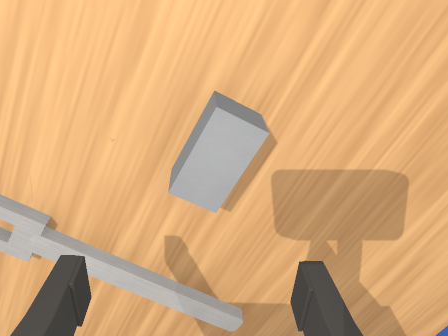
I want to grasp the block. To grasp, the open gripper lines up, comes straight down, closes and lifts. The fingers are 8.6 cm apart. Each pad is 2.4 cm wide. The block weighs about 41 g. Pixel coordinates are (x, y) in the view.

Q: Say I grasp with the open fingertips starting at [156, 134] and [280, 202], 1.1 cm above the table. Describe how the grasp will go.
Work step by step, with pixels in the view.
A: Way in: clear.
The fingers overlap it by 1.6 cm from their tips.
Width at the pads: 3.0 cm
Once gripped, the pads press on it head-on.
Weight: about 41 g
Center of mass: [215, 152], 0.8 cm horizontally from the middle of where it's gripped
The pads can hold that.
Answer: It's held firmly, and lifts cleanly.
